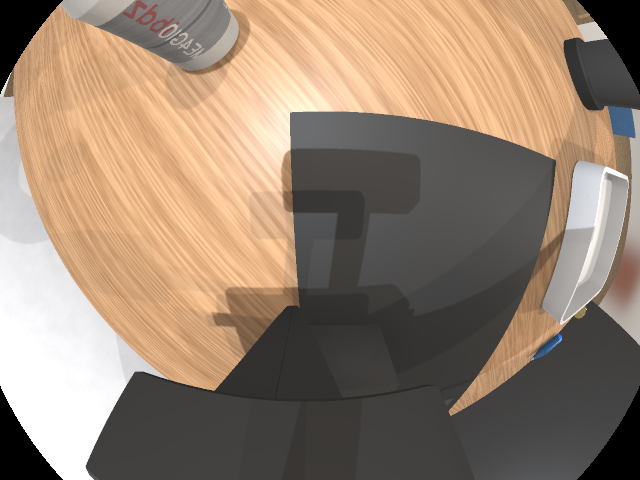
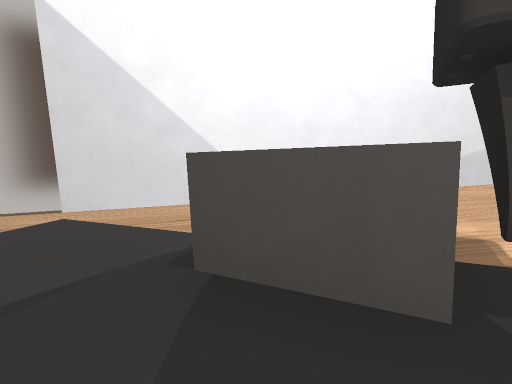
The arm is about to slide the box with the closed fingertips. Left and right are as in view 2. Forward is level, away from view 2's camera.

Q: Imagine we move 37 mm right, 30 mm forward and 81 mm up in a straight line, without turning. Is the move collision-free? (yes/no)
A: yes
